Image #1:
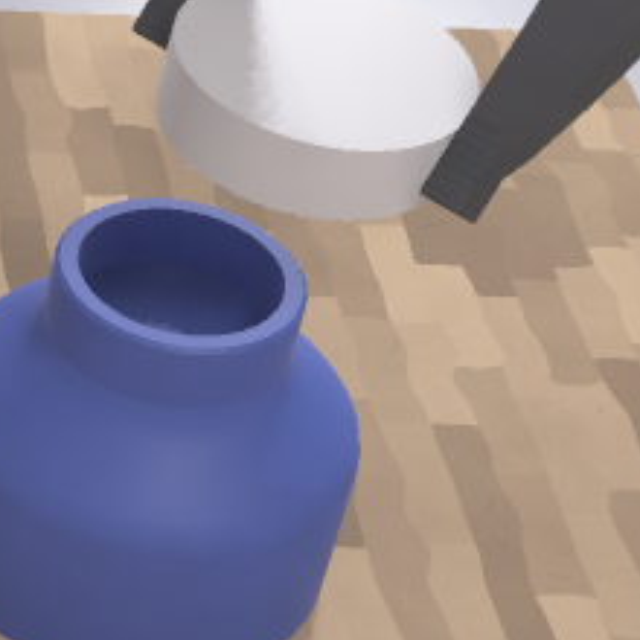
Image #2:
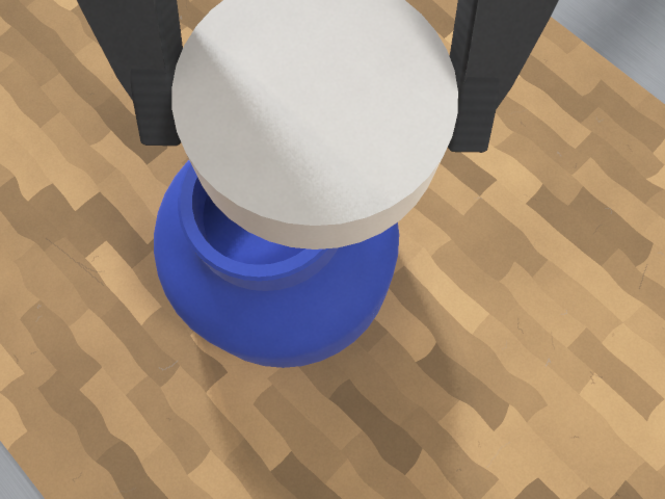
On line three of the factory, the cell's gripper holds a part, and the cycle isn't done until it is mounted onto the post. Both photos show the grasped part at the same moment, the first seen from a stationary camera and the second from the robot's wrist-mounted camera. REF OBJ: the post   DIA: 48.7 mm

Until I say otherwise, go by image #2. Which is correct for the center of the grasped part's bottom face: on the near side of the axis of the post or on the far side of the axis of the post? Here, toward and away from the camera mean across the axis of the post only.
near side
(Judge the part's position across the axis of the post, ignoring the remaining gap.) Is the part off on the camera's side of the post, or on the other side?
the camera's side
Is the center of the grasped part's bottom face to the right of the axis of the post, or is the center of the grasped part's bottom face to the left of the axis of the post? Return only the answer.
right
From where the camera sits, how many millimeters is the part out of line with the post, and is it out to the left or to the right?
16.6 mm, to the right
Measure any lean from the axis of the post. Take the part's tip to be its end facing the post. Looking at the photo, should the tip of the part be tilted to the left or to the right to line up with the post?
To the right.
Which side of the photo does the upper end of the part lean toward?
The right.
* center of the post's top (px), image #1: (181, 270)
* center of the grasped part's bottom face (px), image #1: (302, 127)
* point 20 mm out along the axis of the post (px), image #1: (201, 186)
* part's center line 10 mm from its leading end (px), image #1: (317, 81)
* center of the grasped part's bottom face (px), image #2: (315, 128)
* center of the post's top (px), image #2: (261, 196)
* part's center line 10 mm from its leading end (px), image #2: (315, 104)
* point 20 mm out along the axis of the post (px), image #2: (250, 168)
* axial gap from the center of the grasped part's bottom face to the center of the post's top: 43.3 mm
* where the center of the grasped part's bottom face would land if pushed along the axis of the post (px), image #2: (323, 201)
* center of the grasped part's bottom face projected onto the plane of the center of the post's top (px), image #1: (253, 316)
